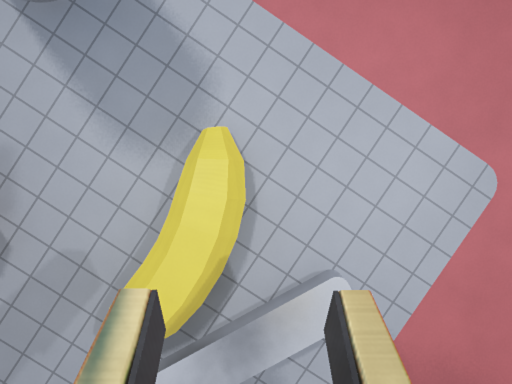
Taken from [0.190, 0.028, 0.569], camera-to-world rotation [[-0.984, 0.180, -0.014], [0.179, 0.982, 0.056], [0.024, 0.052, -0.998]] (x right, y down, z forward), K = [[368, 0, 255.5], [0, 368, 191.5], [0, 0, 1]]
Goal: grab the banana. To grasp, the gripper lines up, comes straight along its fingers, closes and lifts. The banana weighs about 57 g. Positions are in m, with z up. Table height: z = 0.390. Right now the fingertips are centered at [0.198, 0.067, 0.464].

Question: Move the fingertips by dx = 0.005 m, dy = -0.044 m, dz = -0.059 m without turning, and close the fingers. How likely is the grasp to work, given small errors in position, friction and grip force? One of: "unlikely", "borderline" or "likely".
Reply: borderline
